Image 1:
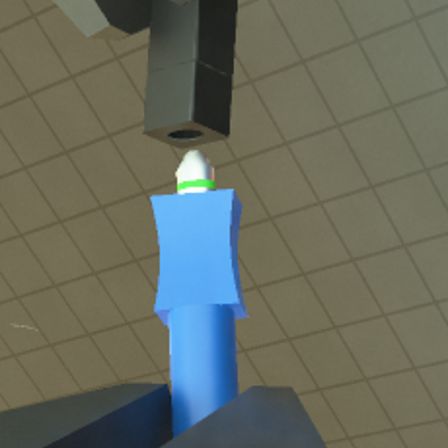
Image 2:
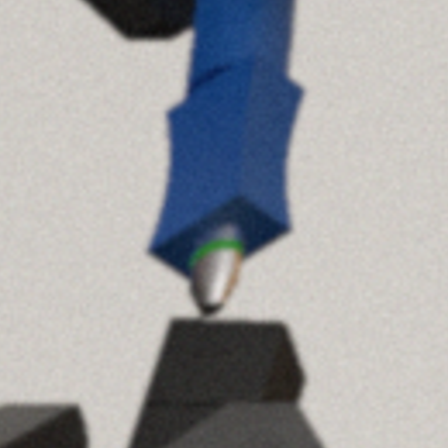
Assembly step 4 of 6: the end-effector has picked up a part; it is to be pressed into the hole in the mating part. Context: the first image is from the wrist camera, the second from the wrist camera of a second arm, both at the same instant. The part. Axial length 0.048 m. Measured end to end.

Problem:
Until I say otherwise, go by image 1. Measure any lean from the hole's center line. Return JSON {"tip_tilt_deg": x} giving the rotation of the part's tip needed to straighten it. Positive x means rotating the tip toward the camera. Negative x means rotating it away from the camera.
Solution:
{"tip_tilt_deg": 7}

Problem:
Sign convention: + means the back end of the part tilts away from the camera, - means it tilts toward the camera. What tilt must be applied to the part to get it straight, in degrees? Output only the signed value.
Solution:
+7

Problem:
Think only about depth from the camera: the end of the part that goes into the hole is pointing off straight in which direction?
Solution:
Away from the camera

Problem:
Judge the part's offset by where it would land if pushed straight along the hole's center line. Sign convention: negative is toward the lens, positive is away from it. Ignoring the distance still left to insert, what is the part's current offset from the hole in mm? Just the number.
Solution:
-2.1

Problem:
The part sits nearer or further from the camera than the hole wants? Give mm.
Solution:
Nearer, 2.1 mm.

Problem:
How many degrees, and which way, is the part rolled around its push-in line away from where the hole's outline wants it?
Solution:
33° clockwise.

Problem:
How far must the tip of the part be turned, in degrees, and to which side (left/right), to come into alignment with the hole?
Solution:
6 degrees, right

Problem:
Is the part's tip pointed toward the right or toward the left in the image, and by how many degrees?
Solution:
Toward the left, 6°

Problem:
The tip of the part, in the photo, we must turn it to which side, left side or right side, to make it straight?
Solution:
right

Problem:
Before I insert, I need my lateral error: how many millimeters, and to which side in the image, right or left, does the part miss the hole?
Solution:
1.0 mm, right

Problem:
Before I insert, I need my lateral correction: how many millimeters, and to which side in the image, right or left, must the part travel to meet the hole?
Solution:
1.0 mm, left

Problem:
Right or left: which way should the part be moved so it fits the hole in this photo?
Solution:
left
